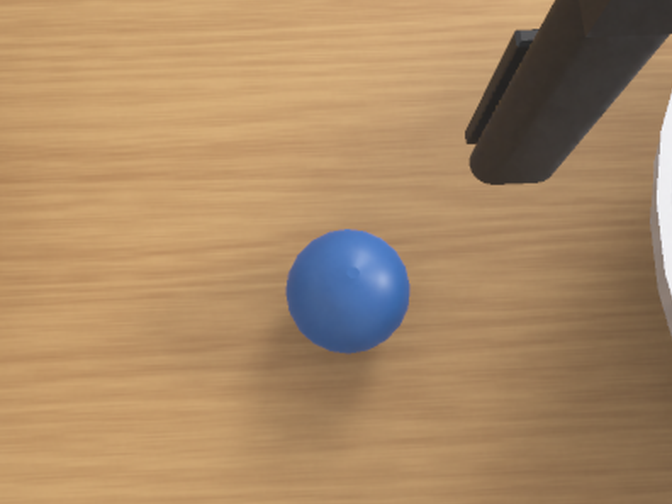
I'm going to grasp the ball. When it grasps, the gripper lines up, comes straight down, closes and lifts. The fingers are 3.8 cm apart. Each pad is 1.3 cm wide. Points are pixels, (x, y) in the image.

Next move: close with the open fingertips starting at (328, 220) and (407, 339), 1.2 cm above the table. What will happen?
It's held firmly, and lifts cleanly.
